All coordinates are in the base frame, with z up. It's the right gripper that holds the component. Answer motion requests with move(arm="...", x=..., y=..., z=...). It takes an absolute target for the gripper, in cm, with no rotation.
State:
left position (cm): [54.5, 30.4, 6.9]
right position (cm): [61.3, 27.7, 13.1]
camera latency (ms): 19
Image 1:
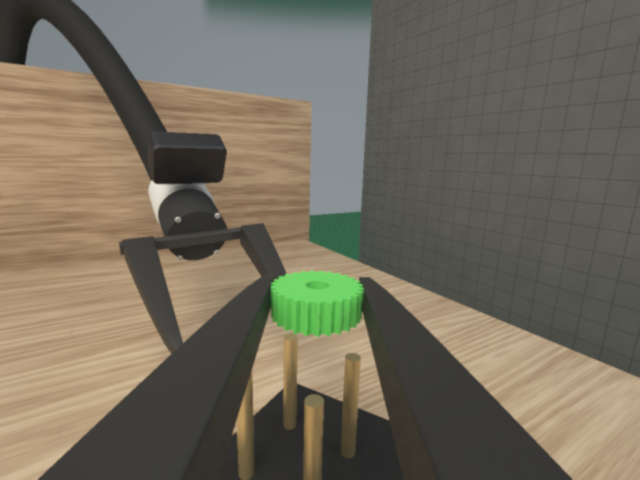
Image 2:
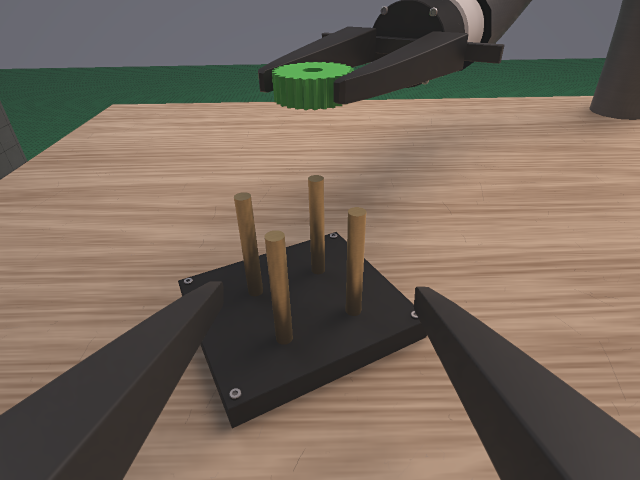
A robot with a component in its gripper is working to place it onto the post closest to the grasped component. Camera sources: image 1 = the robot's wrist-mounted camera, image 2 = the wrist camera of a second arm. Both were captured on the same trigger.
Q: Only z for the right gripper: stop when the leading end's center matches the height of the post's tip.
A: move(arm="right", x=61.3, y=27.7, z=8.8)
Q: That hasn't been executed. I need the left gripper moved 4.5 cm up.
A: move(arm="left", x=54.5, y=30.4, z=11.4)
